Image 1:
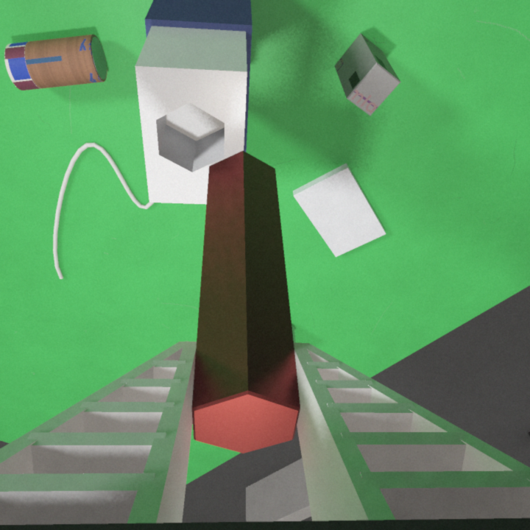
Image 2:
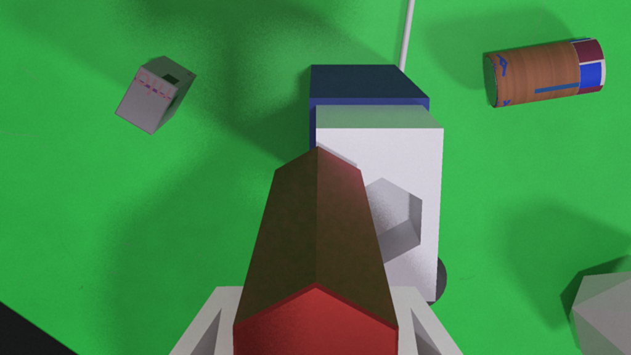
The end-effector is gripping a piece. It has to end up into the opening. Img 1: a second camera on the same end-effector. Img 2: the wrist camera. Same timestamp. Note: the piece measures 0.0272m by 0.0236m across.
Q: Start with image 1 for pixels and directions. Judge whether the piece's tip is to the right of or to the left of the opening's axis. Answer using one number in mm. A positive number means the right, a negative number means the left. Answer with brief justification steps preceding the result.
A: Leading end at x=241, y=182, opening at x=191, y=139
Gap along the axis ≈ 9.1 mm
Pushed straight in, it lands at x=241, y=169
Its miss has a component of 52.3 px to the right
Scale that way ≈ 2.72 px/mm
Offset = 52.3 / 2.72 = 19.2 mm
Answer: 19.2
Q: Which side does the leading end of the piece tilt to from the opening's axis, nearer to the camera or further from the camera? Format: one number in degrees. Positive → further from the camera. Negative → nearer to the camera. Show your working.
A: Leading end at x=241, y=182
50 mm back along its center line: x=243, y=279
If it were straight, that would be at x=242, y=276
The difference has a component of 2.4 px further from the camera
At about 2.48 px/mm, that's 2.4 / 2.48 = 1.0 mm
Its tail end leans asin(1.0 / 50) = 1° that way, so its leading end points nearer to the camera
Answer: -1
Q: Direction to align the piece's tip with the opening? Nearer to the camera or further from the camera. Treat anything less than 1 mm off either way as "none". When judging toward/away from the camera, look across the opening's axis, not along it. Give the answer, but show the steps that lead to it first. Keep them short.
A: Image 1: leading end at x=241, y=182, opening at x=191, y=139
Image 2: leading end at x=317, y=193, opening at x=380, y=222
Let g be the gap along the axis, d the offset away from image 1's camera, and s the offset to the right in image 1
s ≈ 19.3 mm
In image 1 it looks 11.8 mm out along the axis: 0.48 g + 0.87 d - 0.09 s = 11.8
In image 2 it looks -12.4 mm out along the axis: 0.34 g - 0.89 d - 0.31 s = -12.4
Solving: g = 8.9 mm, d = 10.6 mm
Answer: Nearer
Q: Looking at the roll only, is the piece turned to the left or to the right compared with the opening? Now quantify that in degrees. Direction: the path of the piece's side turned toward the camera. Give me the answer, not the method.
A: 0°
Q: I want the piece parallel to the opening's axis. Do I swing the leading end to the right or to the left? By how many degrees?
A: 0°
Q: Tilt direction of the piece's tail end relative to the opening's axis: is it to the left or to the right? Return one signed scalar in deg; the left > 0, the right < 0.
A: 0
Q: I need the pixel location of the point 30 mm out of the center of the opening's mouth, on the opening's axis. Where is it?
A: x=184, y=185
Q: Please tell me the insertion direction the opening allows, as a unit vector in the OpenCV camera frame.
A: [-0.04, -0.67, 0.74]
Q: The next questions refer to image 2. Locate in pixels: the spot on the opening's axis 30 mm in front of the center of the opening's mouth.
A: x=391, y=260
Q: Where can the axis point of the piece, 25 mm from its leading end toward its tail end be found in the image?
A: x=317, y=220
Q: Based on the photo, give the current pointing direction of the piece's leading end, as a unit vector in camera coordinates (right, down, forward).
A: [0.01, -0.24, 0.97]
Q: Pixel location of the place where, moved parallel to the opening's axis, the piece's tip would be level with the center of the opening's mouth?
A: x=317, y=184
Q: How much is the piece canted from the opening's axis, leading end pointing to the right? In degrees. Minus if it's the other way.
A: 0
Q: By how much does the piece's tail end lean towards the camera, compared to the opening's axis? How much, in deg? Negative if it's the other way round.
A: 1
